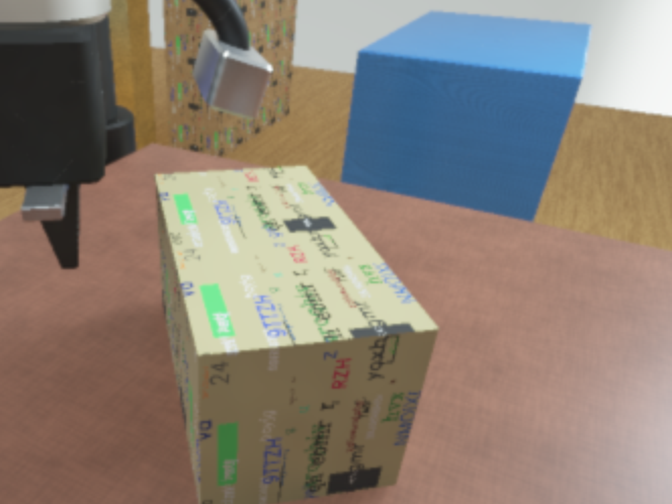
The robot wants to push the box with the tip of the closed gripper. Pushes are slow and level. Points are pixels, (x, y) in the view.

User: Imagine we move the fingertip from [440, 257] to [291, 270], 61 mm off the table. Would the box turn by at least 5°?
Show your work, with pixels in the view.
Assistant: In the view, it goes mostly left.
The center of mass is at [261, 312]. Projected to the push's height, it's at [264, 274].
The push's line passes through the center of mass.
Pushing left, through the center of mass, slides it with almost no turn.
Answer: No
